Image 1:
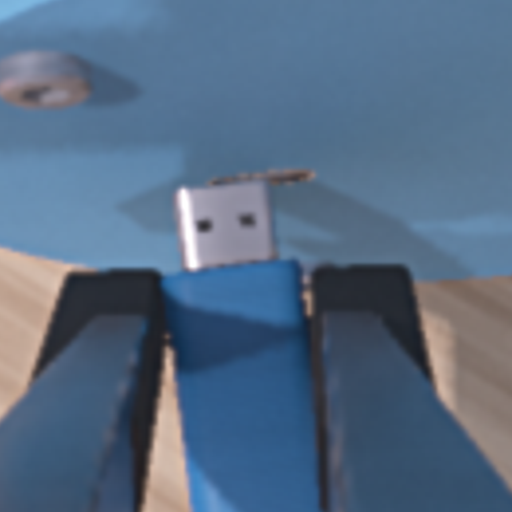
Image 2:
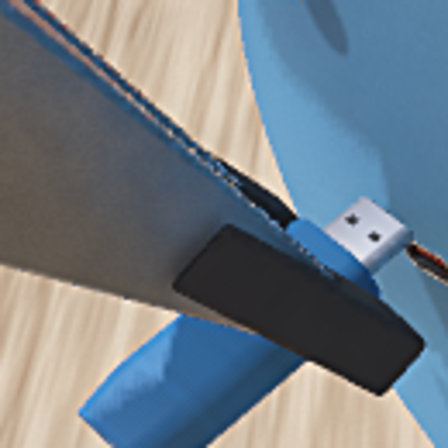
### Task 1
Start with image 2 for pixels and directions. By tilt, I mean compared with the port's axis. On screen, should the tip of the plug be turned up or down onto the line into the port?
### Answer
down
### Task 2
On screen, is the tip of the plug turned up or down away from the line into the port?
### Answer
up
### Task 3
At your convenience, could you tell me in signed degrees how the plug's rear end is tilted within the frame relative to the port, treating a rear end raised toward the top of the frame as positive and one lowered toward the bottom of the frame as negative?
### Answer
-11.5°
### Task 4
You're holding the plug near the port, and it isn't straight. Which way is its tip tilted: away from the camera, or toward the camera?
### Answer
toward
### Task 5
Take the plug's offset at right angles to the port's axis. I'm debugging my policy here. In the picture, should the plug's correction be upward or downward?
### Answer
Downward
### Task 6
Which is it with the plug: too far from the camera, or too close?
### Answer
Too close to the camera, 2 mm.
